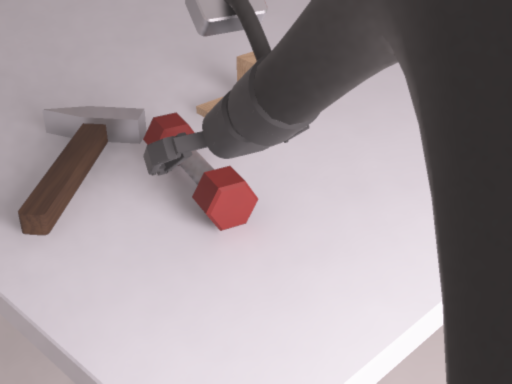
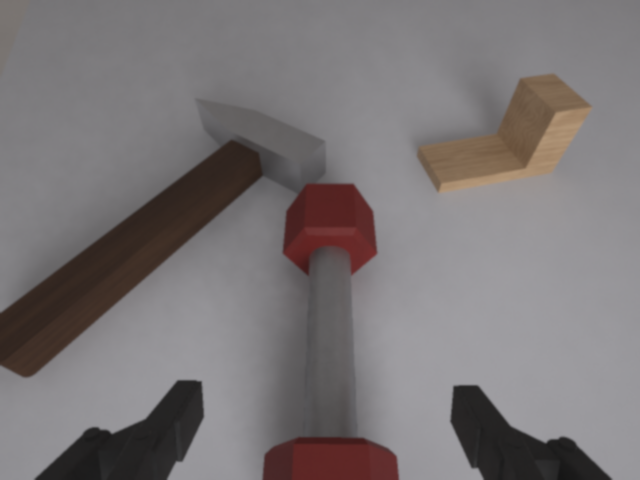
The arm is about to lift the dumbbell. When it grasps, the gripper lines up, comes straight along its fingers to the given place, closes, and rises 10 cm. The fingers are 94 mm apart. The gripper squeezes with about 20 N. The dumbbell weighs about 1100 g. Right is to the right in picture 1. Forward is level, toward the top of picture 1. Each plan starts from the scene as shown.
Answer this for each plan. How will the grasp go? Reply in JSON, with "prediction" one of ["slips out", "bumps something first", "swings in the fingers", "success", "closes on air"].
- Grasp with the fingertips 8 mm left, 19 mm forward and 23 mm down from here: {"prediction": "slips out"}
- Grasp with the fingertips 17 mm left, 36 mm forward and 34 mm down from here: {"prediction": "success"}
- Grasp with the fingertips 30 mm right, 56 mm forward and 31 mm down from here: {"prediction": "bumps something first"}
